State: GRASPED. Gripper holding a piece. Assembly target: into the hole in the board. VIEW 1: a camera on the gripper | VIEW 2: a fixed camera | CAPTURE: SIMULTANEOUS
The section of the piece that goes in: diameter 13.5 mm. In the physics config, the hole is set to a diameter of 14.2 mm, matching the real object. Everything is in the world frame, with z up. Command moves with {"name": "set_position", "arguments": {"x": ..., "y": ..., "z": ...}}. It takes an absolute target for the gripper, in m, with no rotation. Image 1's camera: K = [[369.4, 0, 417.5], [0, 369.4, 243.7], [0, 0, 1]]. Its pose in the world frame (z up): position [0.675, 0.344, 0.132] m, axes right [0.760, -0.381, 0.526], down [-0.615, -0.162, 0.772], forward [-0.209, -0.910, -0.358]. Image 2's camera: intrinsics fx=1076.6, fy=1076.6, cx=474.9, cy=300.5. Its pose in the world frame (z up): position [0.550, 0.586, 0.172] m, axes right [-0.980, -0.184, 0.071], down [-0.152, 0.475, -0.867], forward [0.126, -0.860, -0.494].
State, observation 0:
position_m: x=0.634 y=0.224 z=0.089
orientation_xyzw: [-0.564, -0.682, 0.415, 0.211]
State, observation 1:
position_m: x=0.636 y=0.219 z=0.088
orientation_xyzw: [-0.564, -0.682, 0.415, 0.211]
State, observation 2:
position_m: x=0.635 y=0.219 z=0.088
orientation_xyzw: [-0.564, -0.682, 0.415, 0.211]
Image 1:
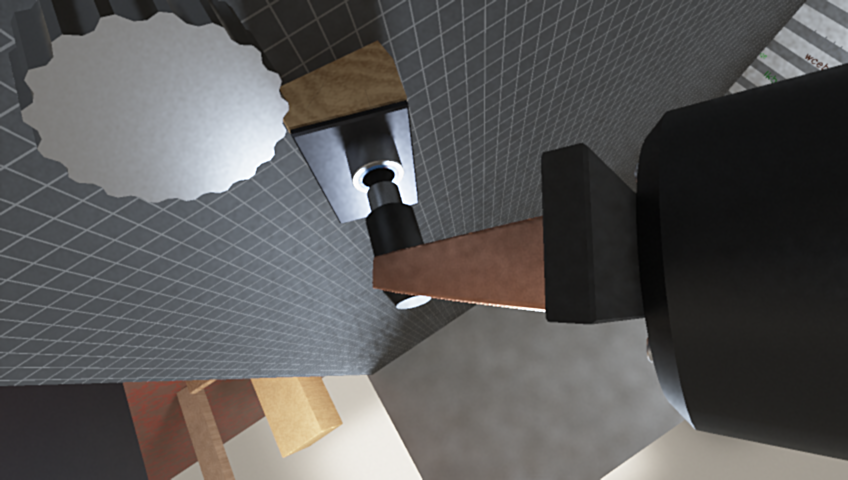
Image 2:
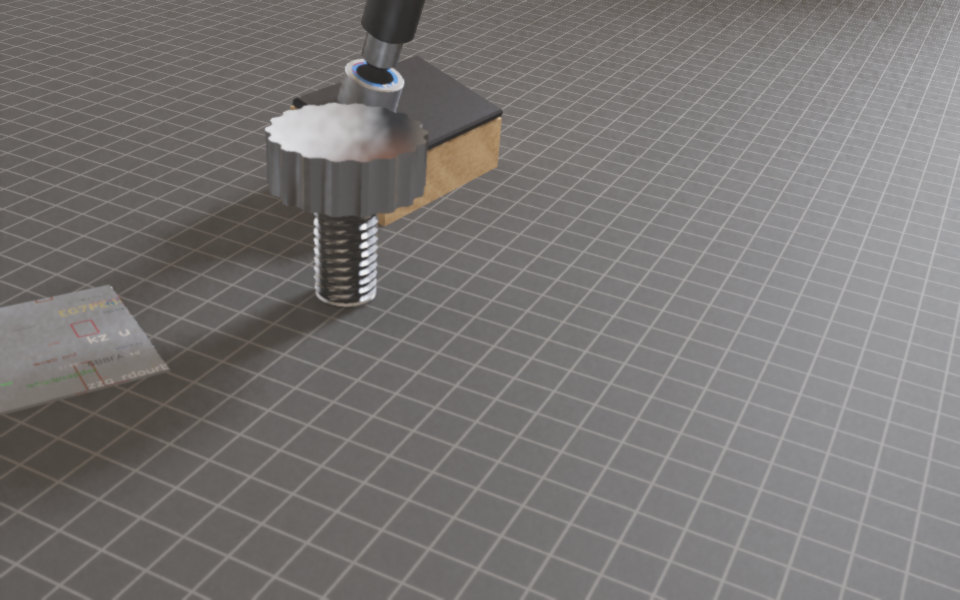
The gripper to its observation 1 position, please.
{"name": "set_position", "arguments": {"x": 0.636, "y": 0.219, "z": 0.088}}

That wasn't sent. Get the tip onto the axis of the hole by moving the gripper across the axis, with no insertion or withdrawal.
{"name": "set_position", "arguments": {"x": 0.635, "y": 0.219, "z": 0.088}}
